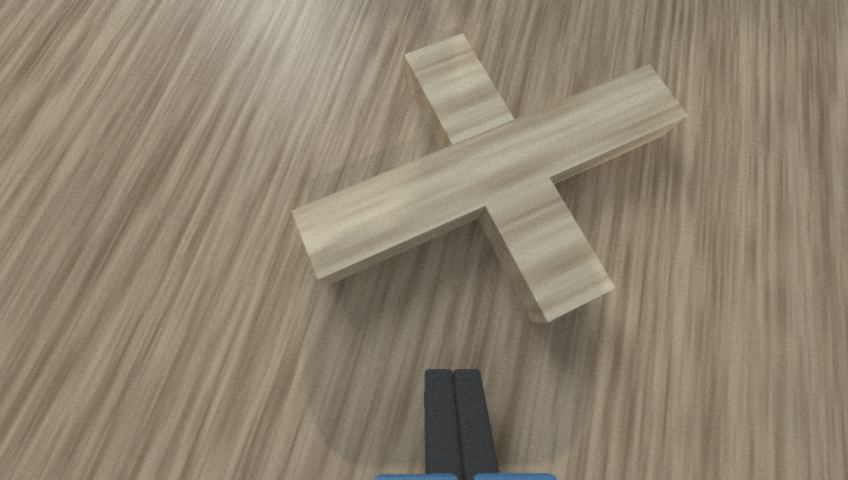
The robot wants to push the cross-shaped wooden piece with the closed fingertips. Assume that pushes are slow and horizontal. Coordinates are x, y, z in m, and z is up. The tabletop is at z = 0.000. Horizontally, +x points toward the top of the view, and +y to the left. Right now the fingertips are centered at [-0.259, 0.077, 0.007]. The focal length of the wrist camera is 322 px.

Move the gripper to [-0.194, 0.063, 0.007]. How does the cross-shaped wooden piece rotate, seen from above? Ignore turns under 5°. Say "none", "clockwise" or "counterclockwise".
none

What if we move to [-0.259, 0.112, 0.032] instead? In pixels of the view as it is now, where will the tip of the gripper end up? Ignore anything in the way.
[296, 406]
